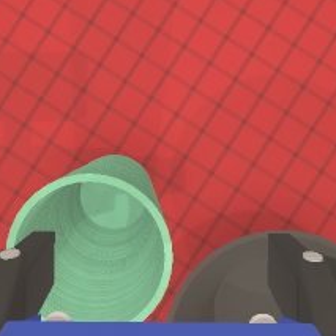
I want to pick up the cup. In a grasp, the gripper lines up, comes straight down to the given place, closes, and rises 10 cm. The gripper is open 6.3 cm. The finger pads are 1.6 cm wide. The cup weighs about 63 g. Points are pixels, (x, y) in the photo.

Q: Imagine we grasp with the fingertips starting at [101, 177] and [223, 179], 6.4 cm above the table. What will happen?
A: A finger hits the cup on the way in.
